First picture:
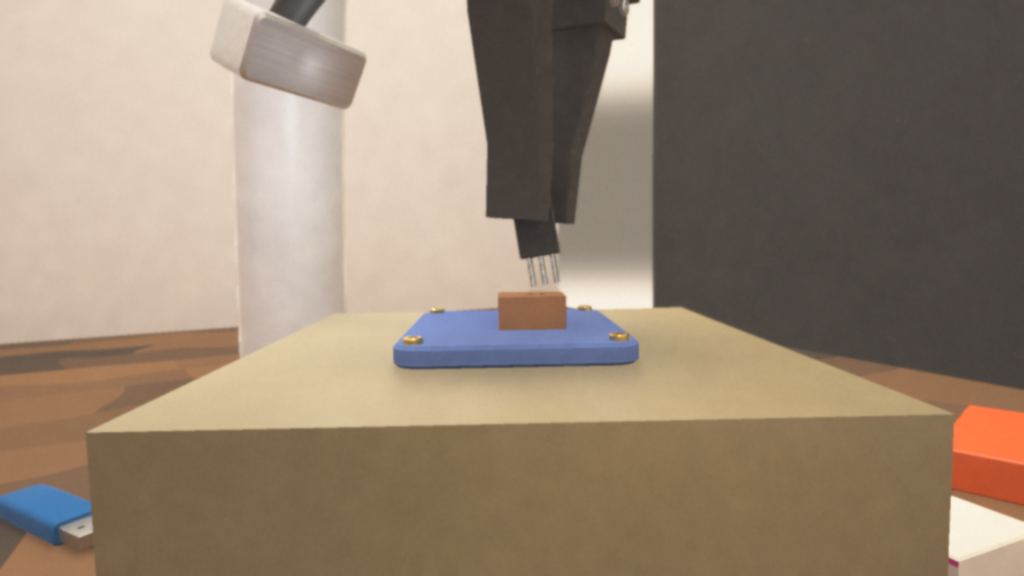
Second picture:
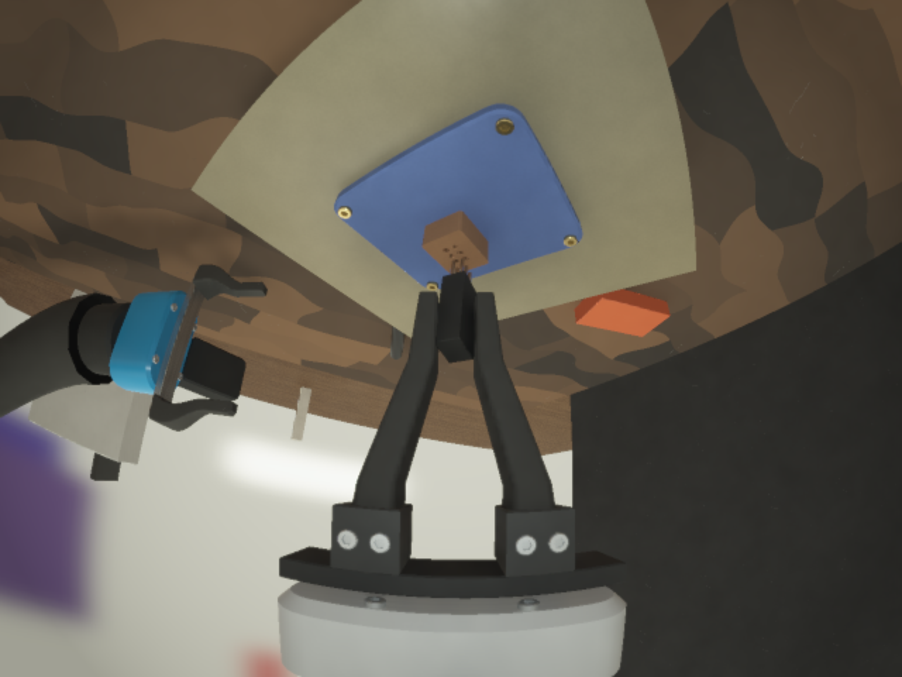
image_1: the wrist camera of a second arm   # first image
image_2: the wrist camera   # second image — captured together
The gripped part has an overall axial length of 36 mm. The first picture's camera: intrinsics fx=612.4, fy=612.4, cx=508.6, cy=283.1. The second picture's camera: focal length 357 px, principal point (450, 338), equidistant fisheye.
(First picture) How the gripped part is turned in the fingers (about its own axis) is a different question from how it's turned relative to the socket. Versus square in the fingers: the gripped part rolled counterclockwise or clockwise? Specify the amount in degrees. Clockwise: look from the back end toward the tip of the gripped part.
23 degrees counterclockwise
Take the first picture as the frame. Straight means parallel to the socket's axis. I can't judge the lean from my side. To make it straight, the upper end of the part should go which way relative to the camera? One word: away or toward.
toward
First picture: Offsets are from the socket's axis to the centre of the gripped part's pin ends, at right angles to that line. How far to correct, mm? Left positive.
4.4 mm
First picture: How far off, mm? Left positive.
-4.4 mm
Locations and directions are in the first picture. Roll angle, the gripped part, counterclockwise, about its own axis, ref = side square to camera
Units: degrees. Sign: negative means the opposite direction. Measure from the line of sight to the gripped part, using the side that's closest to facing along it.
-6
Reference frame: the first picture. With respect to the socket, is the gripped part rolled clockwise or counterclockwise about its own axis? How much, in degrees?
10 degrees clockwise
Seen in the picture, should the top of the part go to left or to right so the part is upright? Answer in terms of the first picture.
right
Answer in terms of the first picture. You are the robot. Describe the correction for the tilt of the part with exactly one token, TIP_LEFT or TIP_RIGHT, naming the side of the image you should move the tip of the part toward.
TIP_LEFT
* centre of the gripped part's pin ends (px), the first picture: (545, 284)
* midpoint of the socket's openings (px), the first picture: (530, 294)
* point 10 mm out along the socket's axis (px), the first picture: (530, 260)
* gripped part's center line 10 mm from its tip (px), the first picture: (539, 251)
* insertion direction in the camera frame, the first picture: [0.02, 1.00, 0.08]
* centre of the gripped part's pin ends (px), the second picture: (461, 267)
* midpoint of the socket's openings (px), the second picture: (455, 254)
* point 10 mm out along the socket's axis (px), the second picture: (454, 277)
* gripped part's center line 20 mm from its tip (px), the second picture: (457, 309)
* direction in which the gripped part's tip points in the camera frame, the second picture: [0.08, -0.80, 0.59]
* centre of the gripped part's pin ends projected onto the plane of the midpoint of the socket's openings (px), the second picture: (462, 261)
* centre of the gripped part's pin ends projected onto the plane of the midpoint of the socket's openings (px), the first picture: (545, 293)
